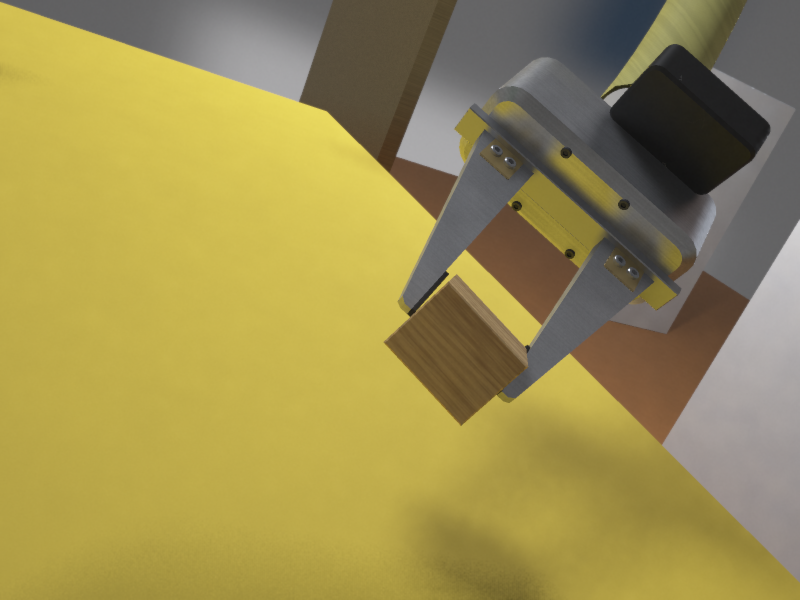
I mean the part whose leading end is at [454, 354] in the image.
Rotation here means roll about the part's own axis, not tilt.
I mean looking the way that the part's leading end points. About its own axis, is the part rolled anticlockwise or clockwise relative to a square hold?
anticlockwise
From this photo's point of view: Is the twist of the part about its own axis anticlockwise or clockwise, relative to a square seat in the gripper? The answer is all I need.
clockwise
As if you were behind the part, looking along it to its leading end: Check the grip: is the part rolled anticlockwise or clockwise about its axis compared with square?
anticlockwise
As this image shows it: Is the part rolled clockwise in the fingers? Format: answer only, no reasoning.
yes
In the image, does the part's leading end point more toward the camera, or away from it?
toward
